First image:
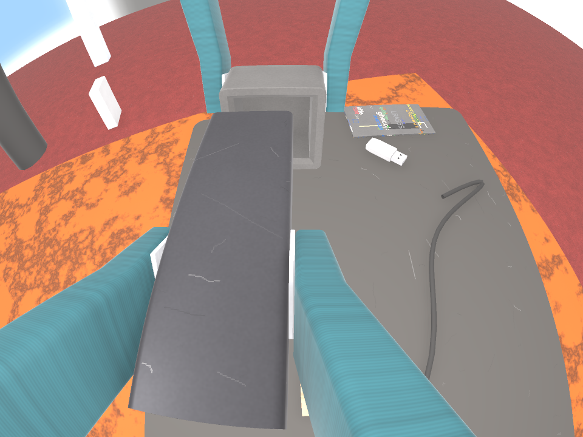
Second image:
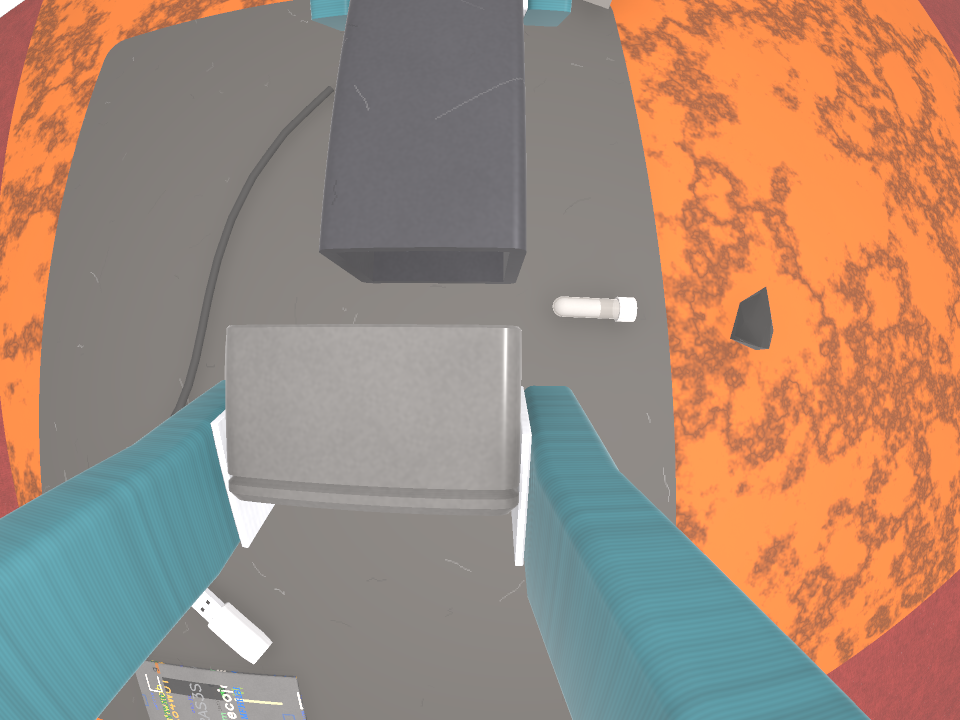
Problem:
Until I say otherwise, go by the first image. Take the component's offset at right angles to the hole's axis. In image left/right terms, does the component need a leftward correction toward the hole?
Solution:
No

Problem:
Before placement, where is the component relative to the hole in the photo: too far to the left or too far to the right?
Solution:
It's too far to the left.
